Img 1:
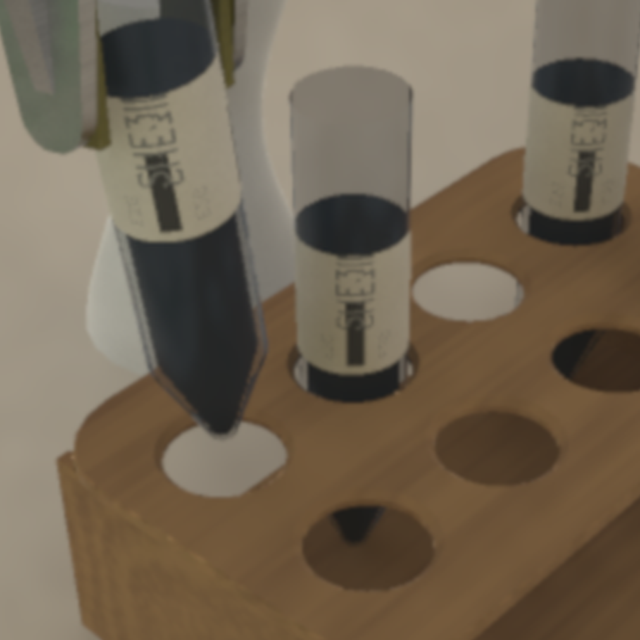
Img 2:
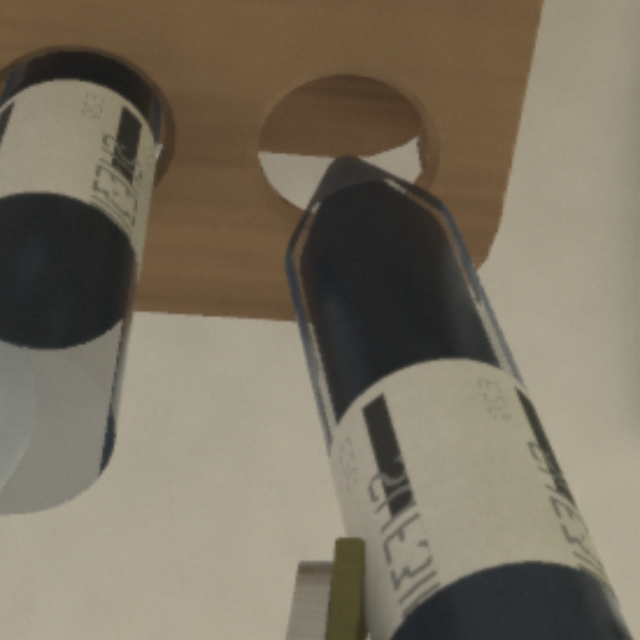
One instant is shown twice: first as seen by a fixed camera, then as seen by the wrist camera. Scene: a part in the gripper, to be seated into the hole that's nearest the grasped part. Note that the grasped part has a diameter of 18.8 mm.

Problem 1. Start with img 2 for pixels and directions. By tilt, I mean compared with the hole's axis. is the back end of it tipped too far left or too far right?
right
